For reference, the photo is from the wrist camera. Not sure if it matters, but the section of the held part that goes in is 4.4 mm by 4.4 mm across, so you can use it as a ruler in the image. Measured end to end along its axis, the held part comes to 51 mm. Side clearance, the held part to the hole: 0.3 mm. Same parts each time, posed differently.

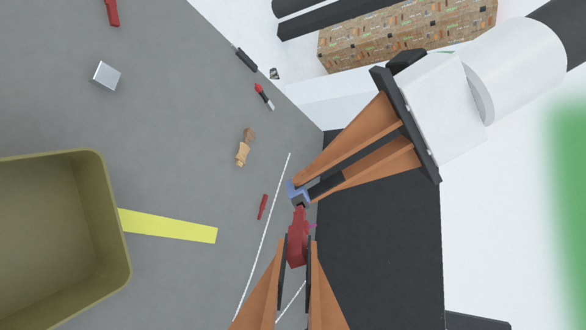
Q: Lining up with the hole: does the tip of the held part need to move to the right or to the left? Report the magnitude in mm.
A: 0.7 mm right
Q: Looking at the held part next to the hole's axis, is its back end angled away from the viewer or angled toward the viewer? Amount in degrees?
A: 5° toward

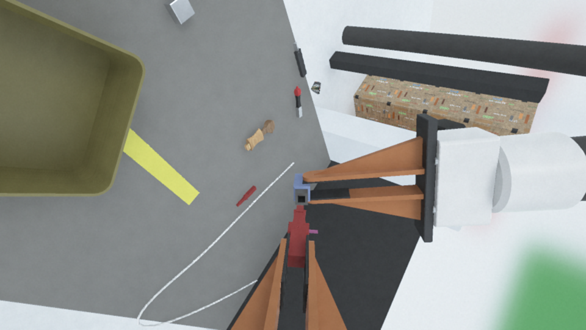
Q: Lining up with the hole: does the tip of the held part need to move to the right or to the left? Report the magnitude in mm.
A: 0.5 mm right
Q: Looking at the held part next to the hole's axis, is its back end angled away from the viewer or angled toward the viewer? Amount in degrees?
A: 0°

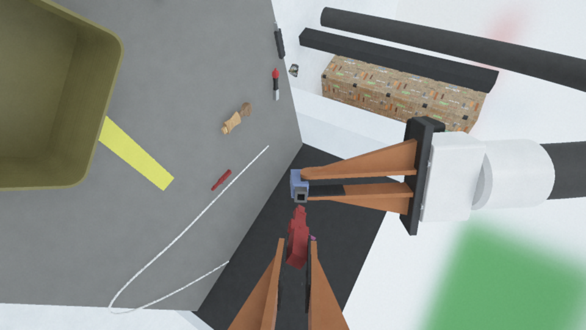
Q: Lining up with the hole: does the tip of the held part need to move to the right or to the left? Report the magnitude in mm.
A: 1.7 mm right
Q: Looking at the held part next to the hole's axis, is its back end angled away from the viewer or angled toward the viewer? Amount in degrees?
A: 6° toward

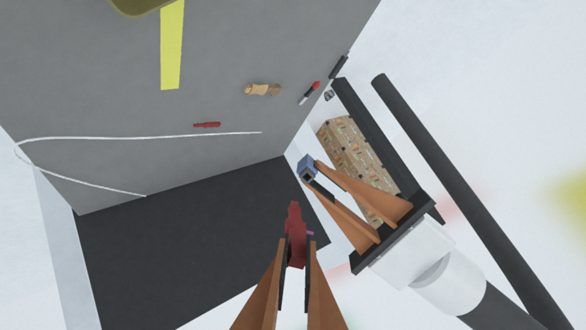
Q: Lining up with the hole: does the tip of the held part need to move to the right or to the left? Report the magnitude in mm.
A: 7.4 mm right
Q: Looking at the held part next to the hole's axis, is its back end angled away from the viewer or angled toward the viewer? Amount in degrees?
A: 4° away

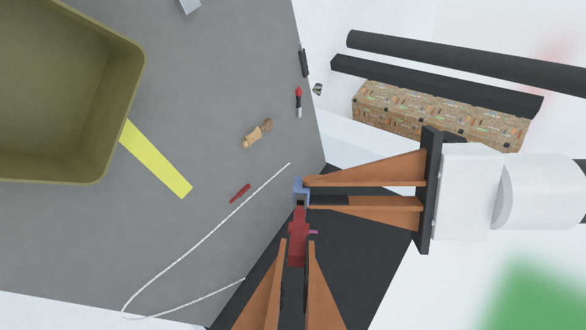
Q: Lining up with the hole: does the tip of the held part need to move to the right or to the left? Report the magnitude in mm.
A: 0.0 mm
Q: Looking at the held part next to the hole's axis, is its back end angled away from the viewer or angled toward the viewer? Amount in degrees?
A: 0°

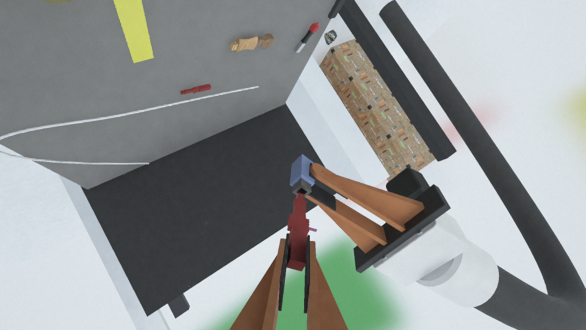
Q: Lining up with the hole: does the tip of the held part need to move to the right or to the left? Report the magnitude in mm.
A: 0.9 mm right
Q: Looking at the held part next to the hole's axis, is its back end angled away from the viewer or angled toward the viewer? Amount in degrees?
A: 1° toward

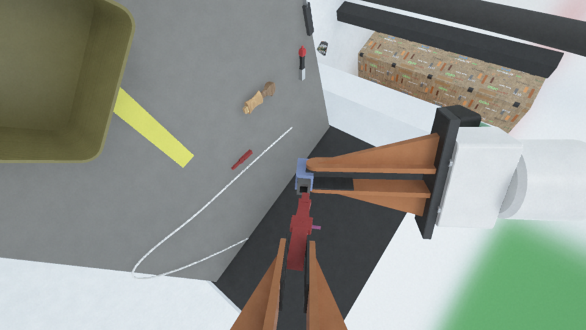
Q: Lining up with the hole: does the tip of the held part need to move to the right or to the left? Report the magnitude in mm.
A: 1.6 mm left
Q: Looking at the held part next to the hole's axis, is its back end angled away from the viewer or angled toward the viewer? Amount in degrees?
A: 6° away

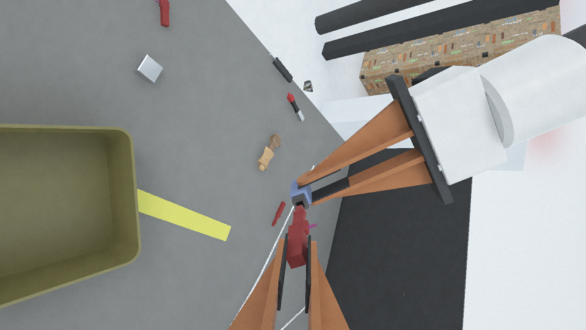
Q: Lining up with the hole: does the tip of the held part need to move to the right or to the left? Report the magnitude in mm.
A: 0.1 mm left
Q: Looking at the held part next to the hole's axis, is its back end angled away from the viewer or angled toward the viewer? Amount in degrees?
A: 0°
